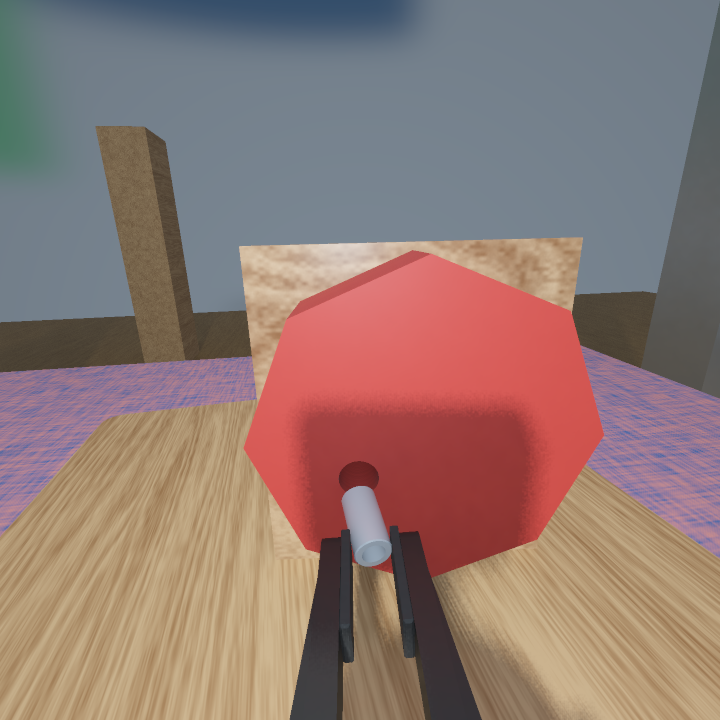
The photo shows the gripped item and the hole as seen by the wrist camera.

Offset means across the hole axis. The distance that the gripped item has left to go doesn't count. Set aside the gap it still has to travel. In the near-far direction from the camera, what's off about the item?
It's too far from the camera.
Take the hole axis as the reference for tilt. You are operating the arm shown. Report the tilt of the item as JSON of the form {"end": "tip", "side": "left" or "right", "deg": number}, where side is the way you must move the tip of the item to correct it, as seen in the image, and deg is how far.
{"end": "tip", "side": "right", "deg": 11}
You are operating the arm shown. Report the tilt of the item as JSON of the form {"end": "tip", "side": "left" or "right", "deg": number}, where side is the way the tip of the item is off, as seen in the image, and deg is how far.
{"end": "tip", "side": "left", "deg": 11}
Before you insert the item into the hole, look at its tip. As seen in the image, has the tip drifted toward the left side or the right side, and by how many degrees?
The left side, 11 degrees
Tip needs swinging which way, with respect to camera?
Away from the camera.
